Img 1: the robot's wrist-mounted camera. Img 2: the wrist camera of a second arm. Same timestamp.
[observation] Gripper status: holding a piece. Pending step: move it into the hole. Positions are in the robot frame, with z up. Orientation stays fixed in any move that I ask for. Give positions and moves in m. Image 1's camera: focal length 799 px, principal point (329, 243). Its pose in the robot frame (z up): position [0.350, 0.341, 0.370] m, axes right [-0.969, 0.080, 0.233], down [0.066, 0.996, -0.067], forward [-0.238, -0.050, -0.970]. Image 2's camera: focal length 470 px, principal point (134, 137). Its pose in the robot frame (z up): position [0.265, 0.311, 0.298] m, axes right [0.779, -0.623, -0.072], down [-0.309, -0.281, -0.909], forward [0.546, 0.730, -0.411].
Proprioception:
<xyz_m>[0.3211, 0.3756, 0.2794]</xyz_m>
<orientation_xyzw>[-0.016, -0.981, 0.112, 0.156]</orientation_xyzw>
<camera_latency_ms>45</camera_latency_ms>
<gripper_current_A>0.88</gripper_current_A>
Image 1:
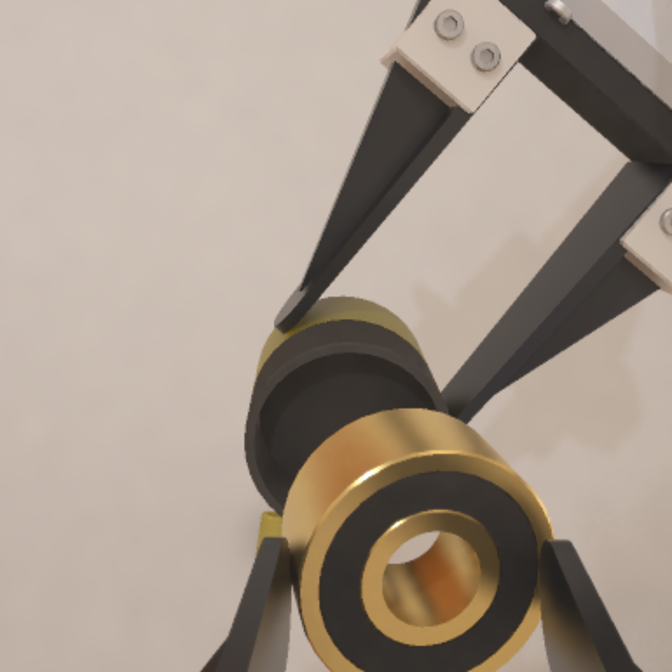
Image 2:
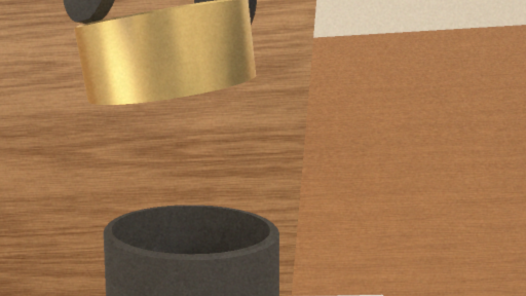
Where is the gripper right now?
[0.3211, 0.3756, 0.2794]

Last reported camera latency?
45 ms

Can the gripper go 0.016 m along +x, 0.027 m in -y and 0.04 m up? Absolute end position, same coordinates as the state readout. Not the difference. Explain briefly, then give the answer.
Now at [0.3211, 0.3756, 0.2794]
Move by [0.0160, -0.0270, 0.0400]
x: 0.3211 + 0.0160 = 0.3371
y: 0.3756 - 0.0270 = 0.3486
z: 0.2794 + 0.0400 = 0.3194
=> [0.3371, 0.3486, 0.3194]
